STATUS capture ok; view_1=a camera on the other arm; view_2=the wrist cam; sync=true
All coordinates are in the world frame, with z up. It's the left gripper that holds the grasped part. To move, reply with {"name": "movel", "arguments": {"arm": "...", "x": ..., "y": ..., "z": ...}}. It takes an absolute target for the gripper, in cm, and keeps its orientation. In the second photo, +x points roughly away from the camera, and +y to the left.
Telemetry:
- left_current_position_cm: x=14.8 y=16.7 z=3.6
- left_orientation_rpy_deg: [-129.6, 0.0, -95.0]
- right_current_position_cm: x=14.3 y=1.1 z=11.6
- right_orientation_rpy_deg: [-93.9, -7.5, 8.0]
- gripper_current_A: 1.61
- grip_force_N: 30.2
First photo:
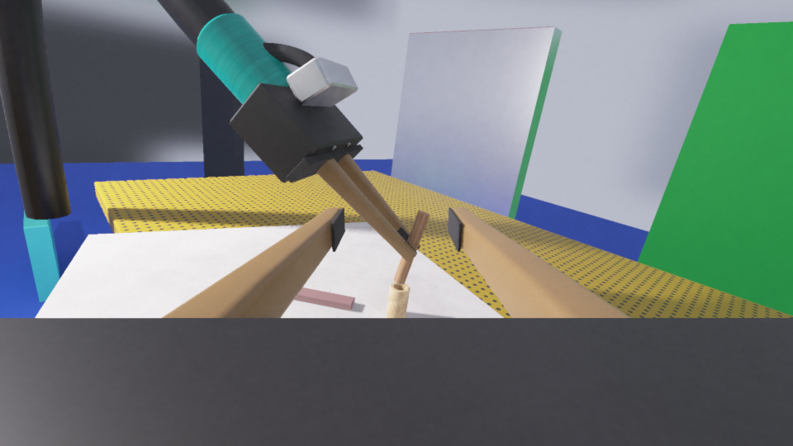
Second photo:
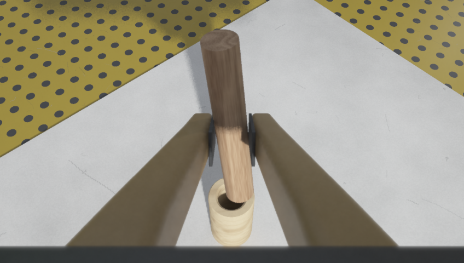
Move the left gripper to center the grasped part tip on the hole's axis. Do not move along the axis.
{"name": "movel", "arguments": {"arm": "left", "x": 15.0, "y": 17.0, "z": 3.6}}

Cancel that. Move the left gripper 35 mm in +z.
{"name": "movel", "arguments": {"arm": "left", "x": 14.8, "y": 16.7, "z": 7.1}}

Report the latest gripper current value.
1.61 A
